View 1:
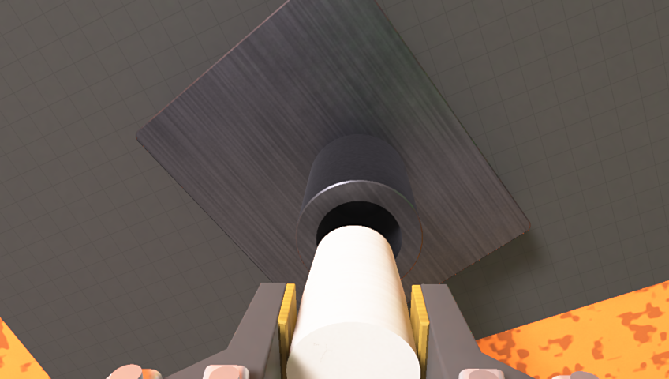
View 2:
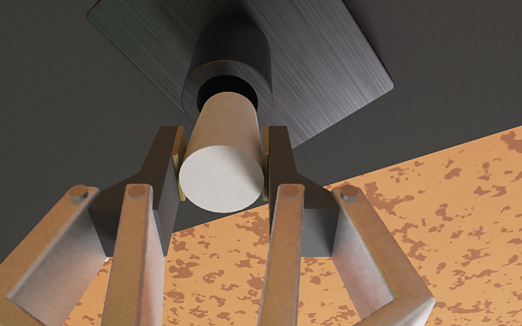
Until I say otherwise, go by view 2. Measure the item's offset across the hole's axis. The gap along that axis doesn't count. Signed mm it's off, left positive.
-1.3 mm

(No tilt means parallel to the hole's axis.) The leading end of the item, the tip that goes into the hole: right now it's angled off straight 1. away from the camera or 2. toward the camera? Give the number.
1
